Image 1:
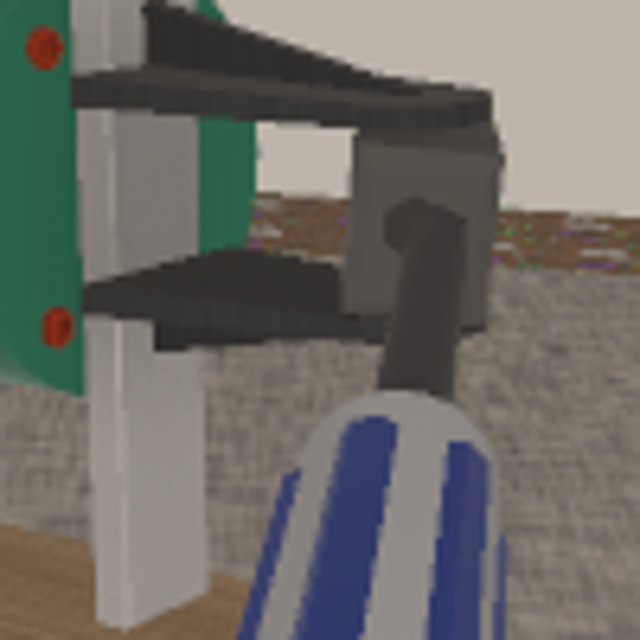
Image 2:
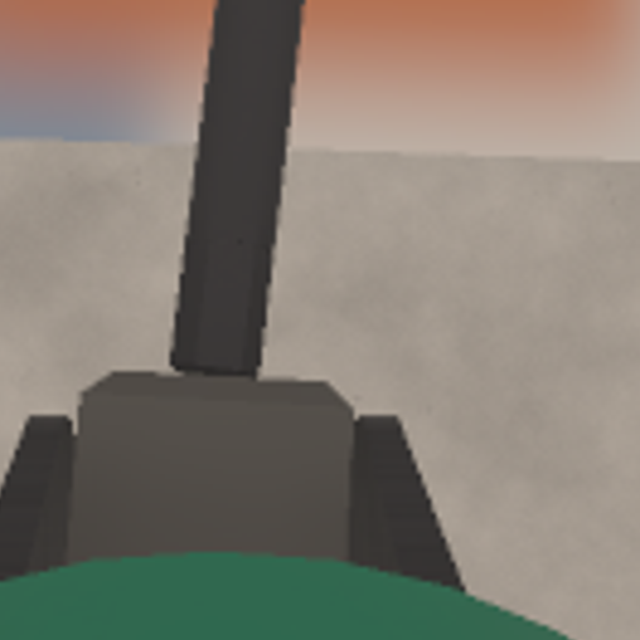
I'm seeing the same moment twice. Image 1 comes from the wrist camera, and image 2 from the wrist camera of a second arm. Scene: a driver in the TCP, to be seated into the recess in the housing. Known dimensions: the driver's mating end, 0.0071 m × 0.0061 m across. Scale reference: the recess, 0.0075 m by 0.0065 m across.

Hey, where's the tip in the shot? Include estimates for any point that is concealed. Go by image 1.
[439, 234]
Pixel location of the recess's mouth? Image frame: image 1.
[414, 228]
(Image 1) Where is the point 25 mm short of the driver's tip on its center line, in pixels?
[426, 313]
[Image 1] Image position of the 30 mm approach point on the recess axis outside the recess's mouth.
[422, 307]
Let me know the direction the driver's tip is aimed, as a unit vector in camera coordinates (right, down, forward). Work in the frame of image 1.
[0.08, -0.43, 0.90]
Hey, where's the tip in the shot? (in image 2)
[213, 375]
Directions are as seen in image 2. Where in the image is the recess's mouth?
[207, 385]
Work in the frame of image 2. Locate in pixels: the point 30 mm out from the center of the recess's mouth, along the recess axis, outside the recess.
[233, 8]
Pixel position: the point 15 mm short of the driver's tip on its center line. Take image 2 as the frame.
[237, 184]
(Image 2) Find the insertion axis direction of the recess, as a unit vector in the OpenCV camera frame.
[-0.07, 0.98, -0.21]
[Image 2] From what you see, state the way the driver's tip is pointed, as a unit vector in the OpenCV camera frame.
[-0.12, 0.98, -0.12]
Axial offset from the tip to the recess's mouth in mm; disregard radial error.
1 mm
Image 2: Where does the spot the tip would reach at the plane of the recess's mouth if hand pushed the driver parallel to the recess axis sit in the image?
[212, 390]
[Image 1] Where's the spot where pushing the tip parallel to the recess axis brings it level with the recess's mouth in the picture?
[439, 231]
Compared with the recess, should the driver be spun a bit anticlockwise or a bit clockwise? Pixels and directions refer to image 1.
clockwise
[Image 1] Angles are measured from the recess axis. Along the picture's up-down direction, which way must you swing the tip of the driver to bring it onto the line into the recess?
Downward
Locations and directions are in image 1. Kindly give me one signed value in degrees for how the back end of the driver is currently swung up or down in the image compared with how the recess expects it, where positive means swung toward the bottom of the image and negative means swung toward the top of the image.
+3°
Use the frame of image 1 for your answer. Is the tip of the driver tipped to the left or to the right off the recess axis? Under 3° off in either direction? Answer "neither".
right
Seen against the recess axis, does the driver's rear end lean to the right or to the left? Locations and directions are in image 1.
left
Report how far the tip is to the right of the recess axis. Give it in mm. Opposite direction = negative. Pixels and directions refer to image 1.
+3
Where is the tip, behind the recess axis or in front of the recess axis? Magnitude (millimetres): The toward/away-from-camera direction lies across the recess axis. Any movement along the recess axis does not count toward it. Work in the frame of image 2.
behind, 3 mm
